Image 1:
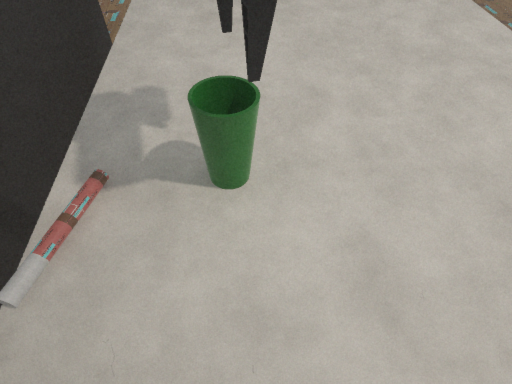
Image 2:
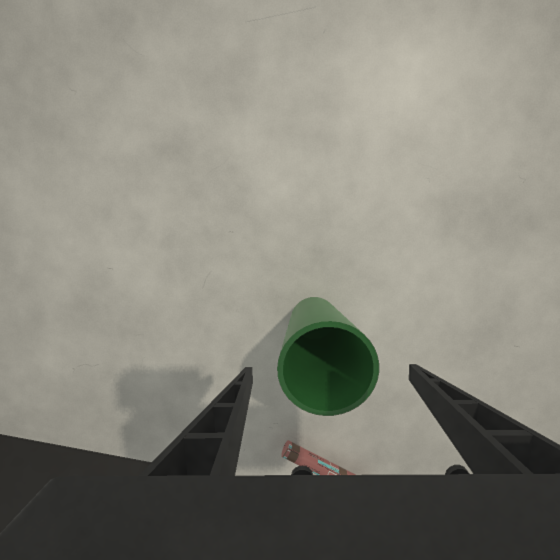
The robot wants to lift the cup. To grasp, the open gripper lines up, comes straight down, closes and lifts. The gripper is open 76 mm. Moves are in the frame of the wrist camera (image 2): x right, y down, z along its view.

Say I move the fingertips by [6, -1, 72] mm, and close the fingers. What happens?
It's held firmly, and lifts cleanly.

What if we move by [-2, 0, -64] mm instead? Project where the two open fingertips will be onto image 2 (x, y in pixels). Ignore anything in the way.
[223, 447] and [502, 444]

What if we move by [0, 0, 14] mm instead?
[255, 366] and [397, 363]

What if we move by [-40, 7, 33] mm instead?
[191, 368] and [317, 366]

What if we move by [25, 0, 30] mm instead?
[300, 358] and [430, 356]

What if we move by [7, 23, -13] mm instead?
[265, 435] and [438, 433]

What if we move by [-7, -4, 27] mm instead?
[244, 352] and [375, 349]

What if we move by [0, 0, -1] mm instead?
[252, 375] and [410, 372]

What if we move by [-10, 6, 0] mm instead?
[232, 386] and [388, 383]
